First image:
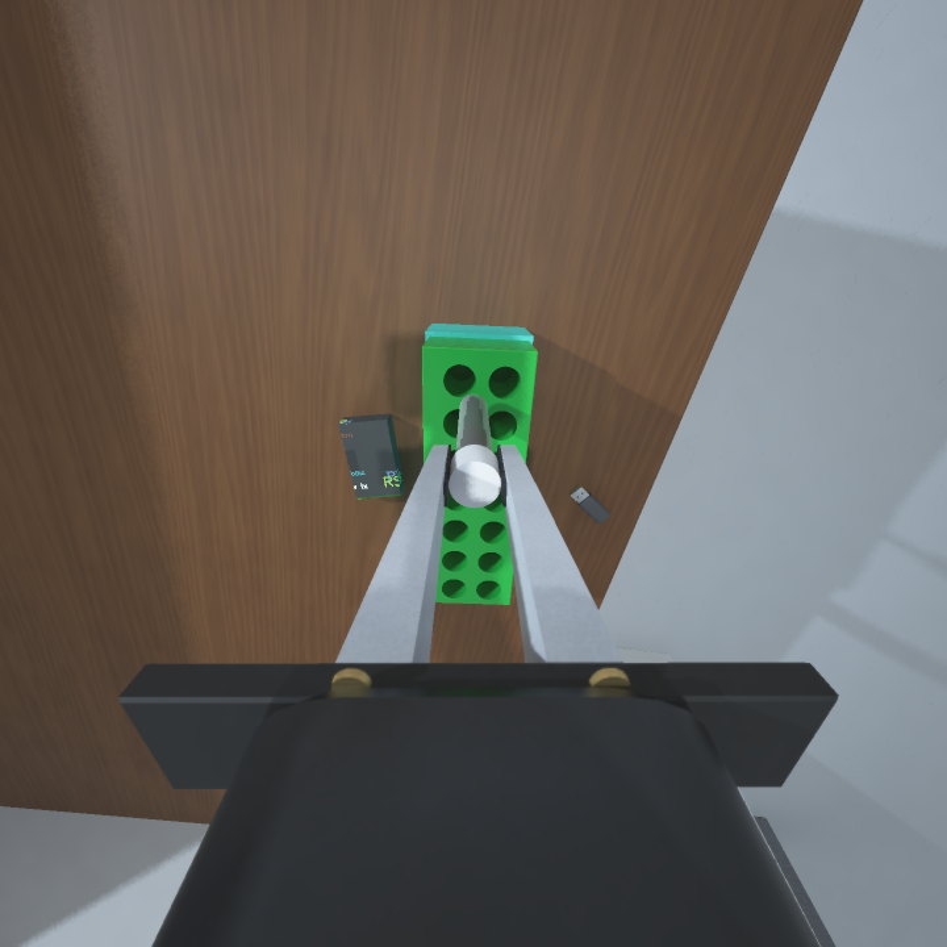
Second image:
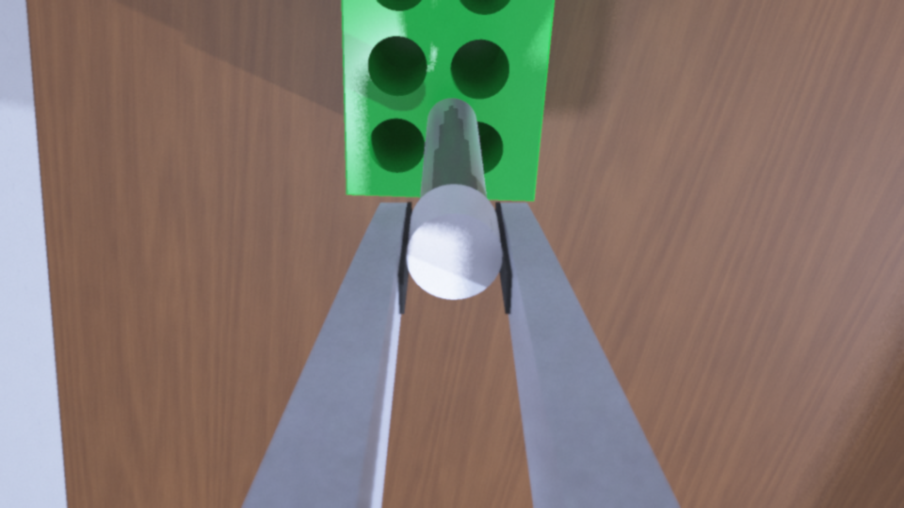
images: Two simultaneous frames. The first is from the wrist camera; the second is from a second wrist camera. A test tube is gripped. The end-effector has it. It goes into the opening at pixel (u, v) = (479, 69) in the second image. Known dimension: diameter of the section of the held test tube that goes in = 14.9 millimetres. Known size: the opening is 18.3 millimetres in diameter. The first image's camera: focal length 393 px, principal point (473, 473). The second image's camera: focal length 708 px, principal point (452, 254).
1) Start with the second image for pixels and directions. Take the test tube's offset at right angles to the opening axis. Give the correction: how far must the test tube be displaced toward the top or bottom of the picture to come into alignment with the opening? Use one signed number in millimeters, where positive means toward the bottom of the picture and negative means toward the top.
-14 mm
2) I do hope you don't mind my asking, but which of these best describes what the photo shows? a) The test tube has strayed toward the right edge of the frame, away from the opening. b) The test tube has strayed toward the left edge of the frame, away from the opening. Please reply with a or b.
b
